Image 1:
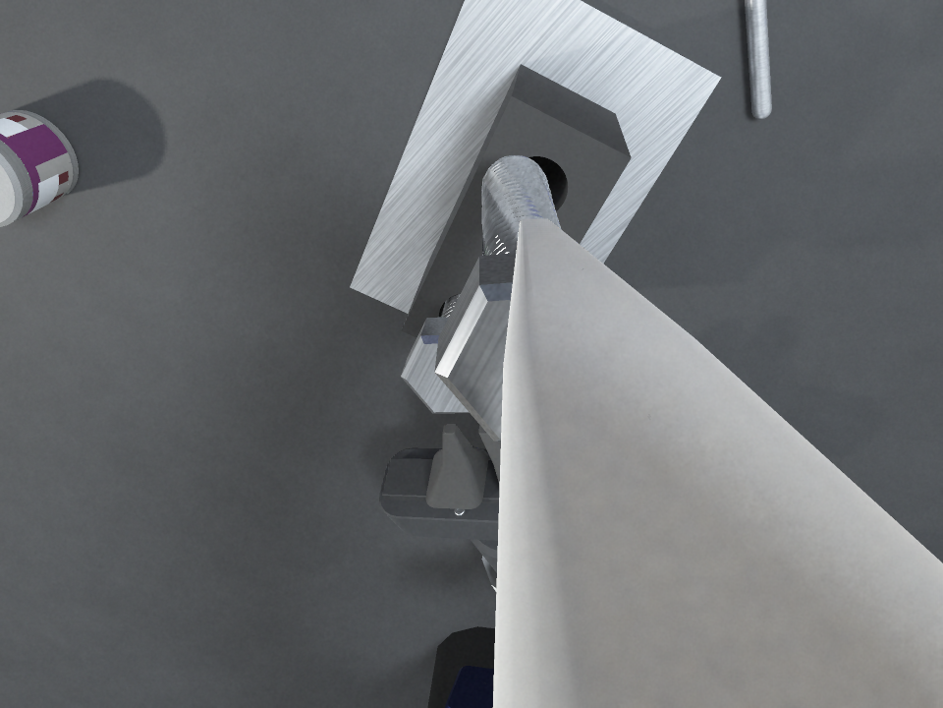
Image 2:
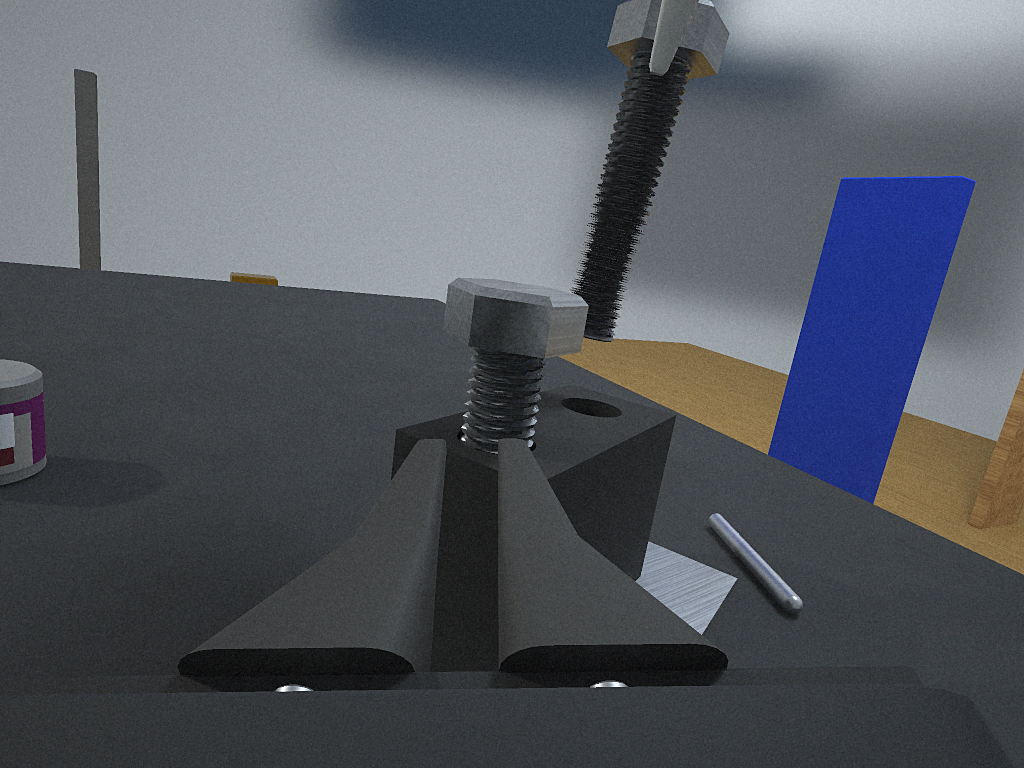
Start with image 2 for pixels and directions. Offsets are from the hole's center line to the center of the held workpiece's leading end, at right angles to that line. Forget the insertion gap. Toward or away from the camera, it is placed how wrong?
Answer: Too far away from the camera
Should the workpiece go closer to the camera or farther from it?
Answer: Closer
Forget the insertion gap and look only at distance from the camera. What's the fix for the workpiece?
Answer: Move it toward the camera.
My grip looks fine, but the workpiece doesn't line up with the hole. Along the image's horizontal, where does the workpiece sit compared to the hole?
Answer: To the left of it.
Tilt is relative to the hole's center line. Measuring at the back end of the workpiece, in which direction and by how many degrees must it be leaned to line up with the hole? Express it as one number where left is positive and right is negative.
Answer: +5°
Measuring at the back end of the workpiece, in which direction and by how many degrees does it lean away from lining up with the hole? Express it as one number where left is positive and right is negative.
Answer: -5°
